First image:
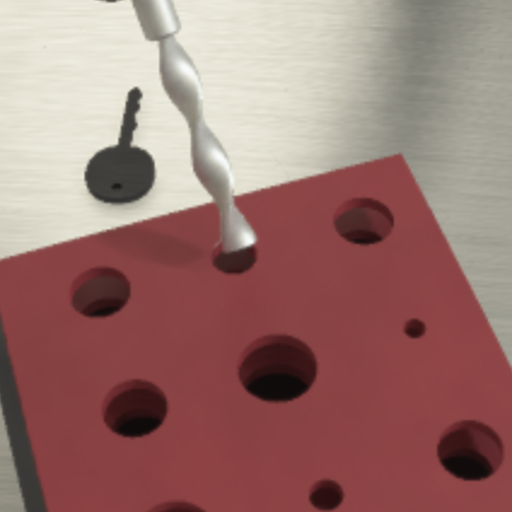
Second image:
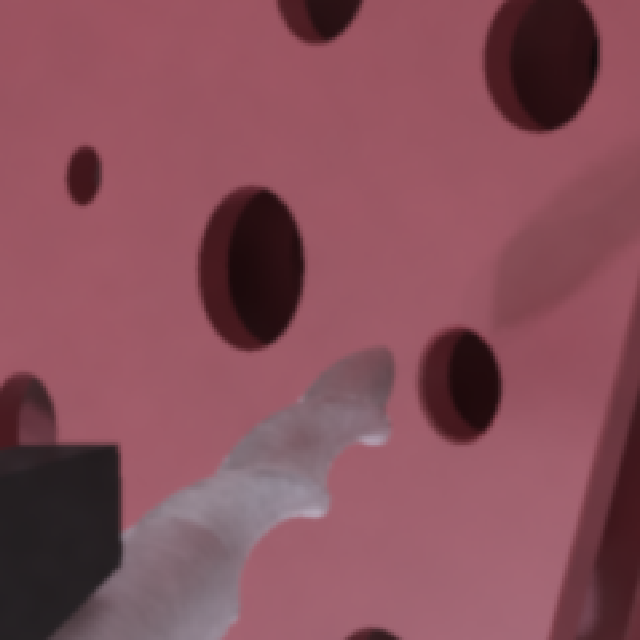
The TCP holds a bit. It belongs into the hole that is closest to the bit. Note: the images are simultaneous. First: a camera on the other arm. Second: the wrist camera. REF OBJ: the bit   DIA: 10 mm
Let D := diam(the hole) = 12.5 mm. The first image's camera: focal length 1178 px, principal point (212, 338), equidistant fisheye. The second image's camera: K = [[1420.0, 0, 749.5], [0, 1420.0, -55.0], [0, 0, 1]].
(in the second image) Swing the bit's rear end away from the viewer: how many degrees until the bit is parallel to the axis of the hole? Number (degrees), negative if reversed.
34
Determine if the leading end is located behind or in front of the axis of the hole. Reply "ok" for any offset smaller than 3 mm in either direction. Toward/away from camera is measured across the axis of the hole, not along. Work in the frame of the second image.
behind
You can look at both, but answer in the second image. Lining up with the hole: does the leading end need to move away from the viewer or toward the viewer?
toward
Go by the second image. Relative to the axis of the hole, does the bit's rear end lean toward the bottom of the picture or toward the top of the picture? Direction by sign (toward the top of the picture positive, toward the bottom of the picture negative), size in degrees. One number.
-10
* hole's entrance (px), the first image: (233, 255)
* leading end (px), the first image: (240, 245)
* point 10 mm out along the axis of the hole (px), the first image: (232, 233)
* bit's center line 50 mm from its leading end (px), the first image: (179, 77)
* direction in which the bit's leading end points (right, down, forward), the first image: [0.32, 0.85, 0.41]
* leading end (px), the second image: (371, 389)
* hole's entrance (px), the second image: (458, 384)
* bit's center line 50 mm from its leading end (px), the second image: (225, 533)
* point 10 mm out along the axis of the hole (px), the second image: (394, 397)
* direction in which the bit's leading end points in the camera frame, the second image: [-0.04, 0.09, 0.99]
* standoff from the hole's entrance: 9.3 mm
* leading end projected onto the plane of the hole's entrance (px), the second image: (431, 377)
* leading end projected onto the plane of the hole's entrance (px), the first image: (241, 265)
